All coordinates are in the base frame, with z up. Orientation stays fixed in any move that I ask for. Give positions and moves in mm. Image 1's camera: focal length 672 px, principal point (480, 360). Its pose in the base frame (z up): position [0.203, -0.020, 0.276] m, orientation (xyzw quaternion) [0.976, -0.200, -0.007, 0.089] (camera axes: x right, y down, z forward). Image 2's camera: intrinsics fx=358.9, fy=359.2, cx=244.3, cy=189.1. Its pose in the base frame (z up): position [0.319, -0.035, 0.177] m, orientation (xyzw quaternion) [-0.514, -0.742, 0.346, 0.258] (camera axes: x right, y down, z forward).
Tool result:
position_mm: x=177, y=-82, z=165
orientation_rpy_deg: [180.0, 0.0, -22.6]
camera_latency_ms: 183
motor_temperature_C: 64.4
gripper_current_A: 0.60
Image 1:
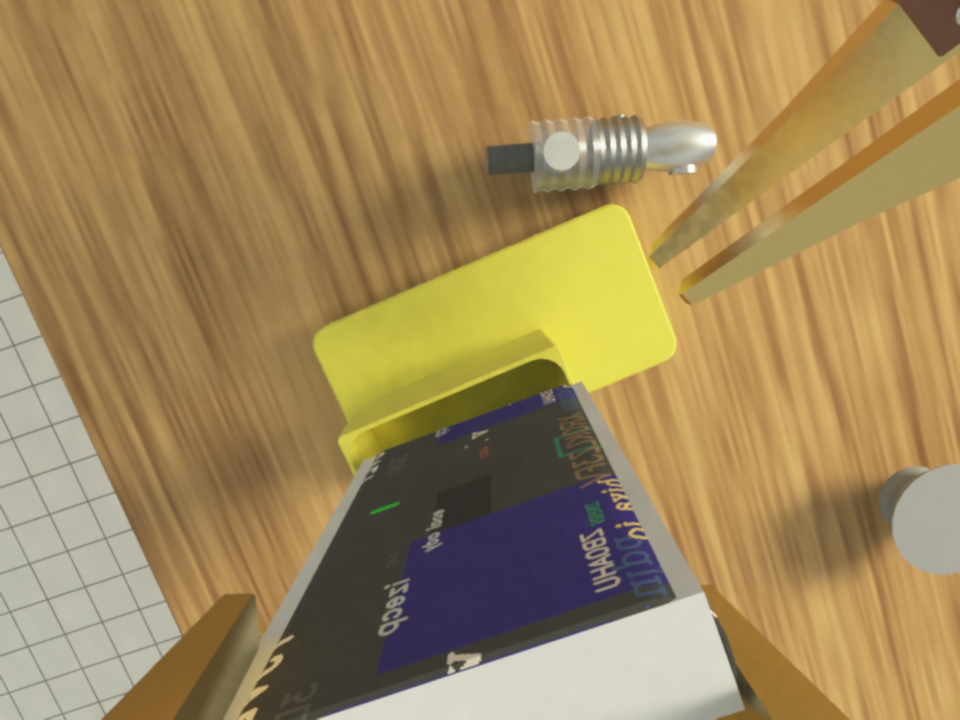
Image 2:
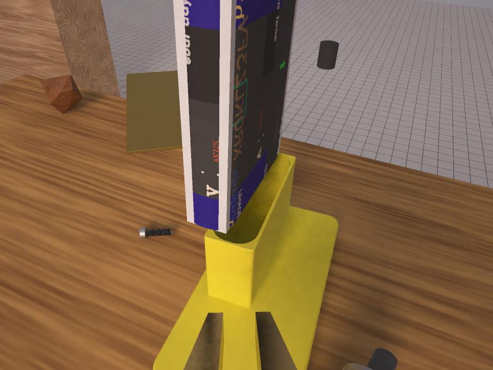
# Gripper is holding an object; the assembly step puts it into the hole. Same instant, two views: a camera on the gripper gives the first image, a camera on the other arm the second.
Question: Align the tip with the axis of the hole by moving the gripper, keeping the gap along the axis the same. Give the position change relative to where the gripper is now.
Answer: x=-5, y=8, z=0

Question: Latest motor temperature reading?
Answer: 64.4 C
